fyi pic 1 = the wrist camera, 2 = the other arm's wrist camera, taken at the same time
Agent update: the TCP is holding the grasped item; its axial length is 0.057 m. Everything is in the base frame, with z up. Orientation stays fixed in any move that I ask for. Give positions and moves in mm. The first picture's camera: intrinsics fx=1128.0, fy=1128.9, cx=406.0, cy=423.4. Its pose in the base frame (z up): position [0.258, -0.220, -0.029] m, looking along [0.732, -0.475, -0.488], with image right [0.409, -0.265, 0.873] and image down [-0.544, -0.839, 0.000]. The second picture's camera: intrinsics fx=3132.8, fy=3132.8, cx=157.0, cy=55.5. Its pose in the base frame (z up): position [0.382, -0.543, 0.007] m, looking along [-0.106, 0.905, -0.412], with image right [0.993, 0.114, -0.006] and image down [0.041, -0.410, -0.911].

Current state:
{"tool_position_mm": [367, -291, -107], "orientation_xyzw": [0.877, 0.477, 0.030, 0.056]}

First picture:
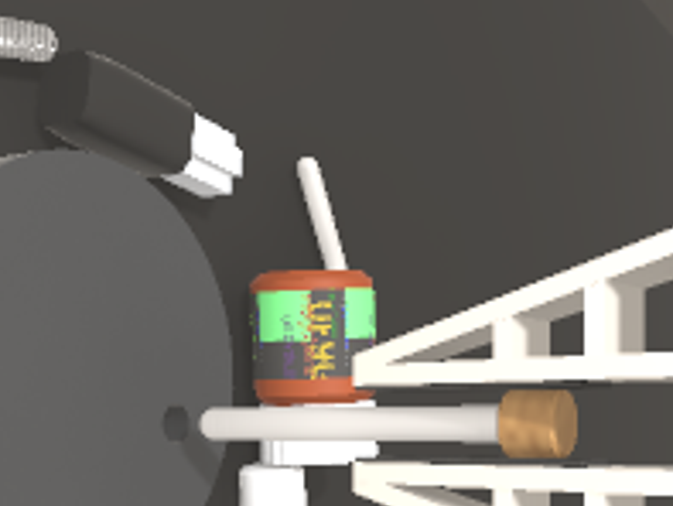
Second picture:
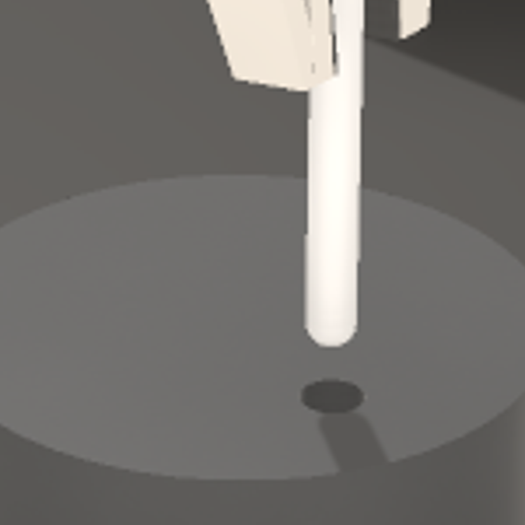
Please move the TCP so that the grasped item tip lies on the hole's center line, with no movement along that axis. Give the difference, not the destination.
[0, 0, 0]
